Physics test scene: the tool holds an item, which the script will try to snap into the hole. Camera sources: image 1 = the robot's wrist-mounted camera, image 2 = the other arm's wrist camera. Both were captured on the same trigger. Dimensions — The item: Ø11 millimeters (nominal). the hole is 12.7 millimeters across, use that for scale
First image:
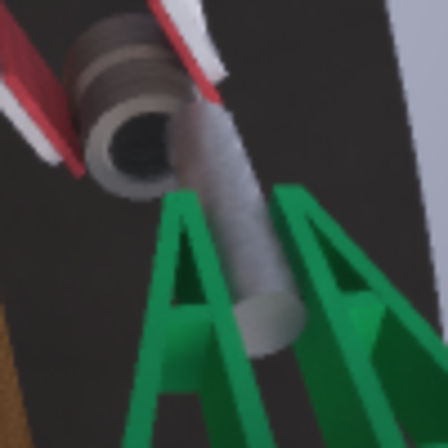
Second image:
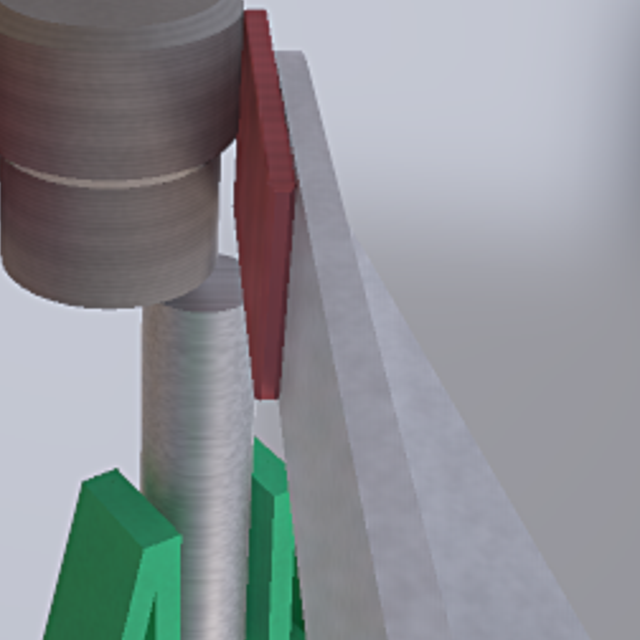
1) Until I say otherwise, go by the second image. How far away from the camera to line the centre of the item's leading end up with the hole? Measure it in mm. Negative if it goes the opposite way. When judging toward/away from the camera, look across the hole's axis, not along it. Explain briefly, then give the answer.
The second image: tip at [201, 281], hole at [109, 251]
The first image: tip at [197, 131], hole at [148, 148]
Let g be the gap along the axis, d the offset away from the second image's camera, and s the offset to the right in the second image
s ≈ 8.6 mm
In the second image it looks 2.7 mm out along the axis: 0.87 g - 0.5 d + 0.02 s = 2.7
In the first image it looks -0.6 mm out along the axis: 0.58 g + 0.78 d - 0.22 s = -0.6
Solving: g = 2.7 mm, d = -0.4 mm
Answer: +0.4
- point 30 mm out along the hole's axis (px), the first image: [180, 270]
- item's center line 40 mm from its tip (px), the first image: [256, 302]
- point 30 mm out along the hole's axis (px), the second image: [109, 511]
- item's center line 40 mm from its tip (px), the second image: [192, 615]
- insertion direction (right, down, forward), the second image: [0.00, -0.91, -0.40]
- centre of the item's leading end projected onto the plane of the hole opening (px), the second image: [201, 255]
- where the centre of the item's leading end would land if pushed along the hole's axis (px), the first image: [194, 121]
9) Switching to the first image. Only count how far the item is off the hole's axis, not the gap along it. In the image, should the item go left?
Yes
